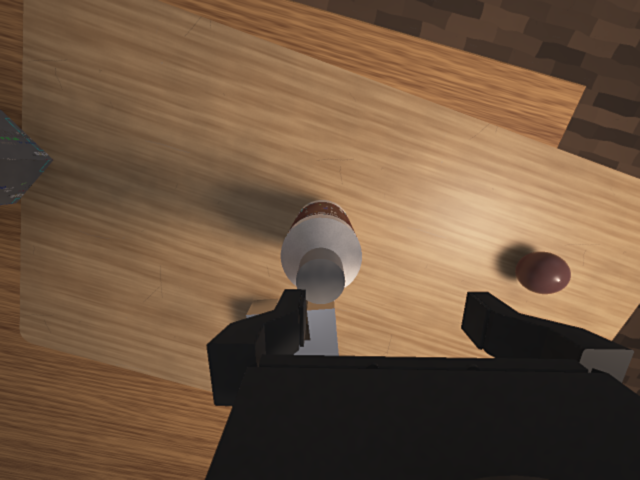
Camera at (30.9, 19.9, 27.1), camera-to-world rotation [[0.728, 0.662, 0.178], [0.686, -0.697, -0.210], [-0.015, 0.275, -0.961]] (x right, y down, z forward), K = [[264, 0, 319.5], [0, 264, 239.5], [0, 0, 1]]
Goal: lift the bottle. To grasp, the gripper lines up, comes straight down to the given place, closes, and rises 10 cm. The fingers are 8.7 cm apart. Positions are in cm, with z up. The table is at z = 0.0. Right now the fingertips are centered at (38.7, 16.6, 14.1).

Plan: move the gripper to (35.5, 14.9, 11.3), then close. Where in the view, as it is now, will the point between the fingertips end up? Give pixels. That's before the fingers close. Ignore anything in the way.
(321, 272)

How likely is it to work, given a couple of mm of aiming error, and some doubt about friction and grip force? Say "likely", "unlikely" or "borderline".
likely

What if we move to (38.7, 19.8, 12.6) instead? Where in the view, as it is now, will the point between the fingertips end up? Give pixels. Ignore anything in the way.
(418, 261)

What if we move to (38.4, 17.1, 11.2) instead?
(376, 278)
